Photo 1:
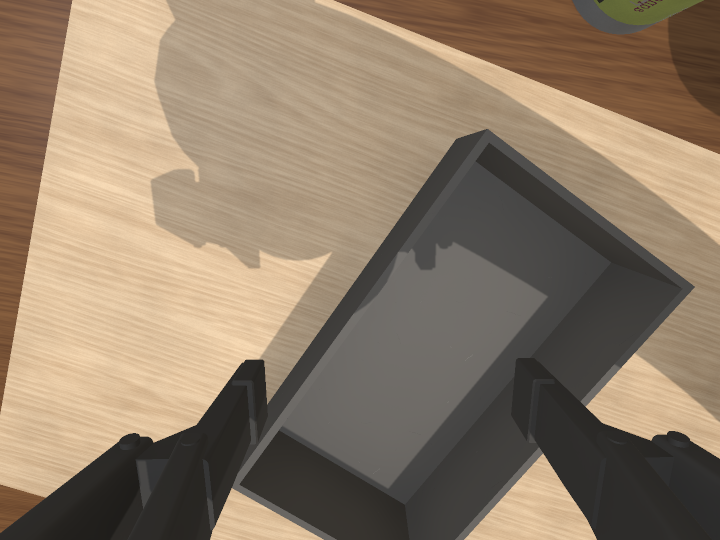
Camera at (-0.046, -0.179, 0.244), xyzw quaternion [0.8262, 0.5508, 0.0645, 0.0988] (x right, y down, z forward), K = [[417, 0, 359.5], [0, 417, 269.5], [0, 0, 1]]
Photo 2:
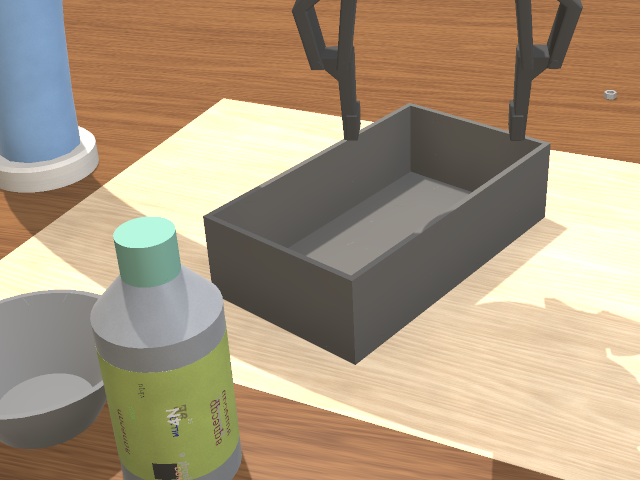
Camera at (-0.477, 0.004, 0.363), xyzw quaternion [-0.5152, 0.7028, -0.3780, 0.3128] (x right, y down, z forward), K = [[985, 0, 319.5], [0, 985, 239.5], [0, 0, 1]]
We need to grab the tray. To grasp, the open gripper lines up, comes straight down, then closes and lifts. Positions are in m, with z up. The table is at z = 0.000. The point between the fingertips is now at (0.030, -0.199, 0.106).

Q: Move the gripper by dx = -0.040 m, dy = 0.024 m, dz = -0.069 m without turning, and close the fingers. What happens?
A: It's held firmly, and lifts cleanly.

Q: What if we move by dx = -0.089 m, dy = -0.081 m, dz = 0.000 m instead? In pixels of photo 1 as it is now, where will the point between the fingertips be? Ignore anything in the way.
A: (69, 251)
